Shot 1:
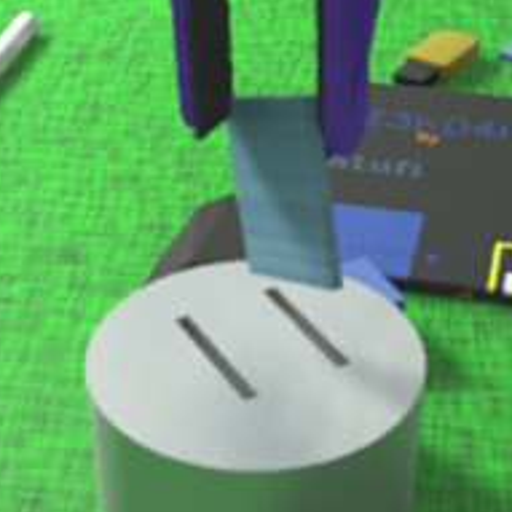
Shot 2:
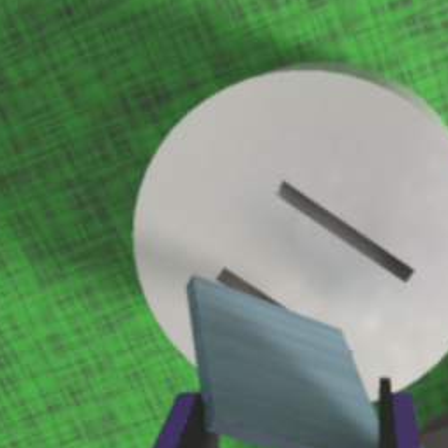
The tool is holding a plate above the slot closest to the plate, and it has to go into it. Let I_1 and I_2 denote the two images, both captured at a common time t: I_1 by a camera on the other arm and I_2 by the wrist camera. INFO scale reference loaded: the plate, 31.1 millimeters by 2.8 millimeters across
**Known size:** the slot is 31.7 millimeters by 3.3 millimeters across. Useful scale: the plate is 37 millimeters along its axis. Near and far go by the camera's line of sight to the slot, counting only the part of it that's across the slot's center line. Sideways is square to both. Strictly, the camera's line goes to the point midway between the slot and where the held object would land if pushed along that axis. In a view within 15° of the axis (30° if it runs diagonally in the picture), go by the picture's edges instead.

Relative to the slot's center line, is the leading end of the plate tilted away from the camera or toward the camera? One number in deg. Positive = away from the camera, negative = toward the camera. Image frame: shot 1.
-21
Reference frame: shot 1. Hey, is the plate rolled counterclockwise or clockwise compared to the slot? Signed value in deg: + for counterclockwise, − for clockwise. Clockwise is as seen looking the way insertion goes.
4
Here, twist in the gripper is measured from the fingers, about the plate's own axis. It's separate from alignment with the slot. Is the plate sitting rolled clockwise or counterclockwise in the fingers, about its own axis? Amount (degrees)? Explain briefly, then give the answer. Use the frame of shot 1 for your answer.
Across its leading end, its midline runs from (288, 282) to (300, 279)
Square in the fingers, that would run from (291, 282) to (297, 278)
So it's rolled about 33° clockwise
So: Clockwise, 33°
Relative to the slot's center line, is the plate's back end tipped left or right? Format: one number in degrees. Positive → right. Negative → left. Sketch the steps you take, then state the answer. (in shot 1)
Leading end at (294, 280)
30 mm back along its center line: (272, 133)
If it were straight, that would be at (297, 149)
The difference has a component of 25.5 px left
At about 5.19 px/mm, that's 25.5 / 5.19 = 4.9 mm
Its back end leans asin(4.9 / 30) = 9° that way, so its leading end points right
So: -9
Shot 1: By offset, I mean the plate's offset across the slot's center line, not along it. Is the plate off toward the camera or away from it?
toward
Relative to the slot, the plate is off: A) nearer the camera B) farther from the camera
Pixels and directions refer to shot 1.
A
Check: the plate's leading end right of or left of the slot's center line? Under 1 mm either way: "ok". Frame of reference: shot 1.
Left
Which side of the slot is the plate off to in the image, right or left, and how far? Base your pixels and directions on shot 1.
Left, 2.3 mm
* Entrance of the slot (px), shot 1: (305, 325)
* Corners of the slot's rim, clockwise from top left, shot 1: (262, 290), (275, 286), (351, 362), (337, 367)
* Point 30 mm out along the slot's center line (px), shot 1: (307, 205)
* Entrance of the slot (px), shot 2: (284, 316)
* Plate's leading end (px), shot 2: (267, 308)
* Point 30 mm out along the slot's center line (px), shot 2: (260, 376)
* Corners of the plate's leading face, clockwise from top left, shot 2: (192, 273), (341, 329), (333, 340), (185, 285)
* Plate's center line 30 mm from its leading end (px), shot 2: (297, 417)
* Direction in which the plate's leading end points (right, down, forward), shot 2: [-0.24, -0.52, 0.82]
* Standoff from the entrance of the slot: 16.7 mm
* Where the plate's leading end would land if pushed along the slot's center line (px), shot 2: (280, 281)
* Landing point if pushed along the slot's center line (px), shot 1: (293, 345)
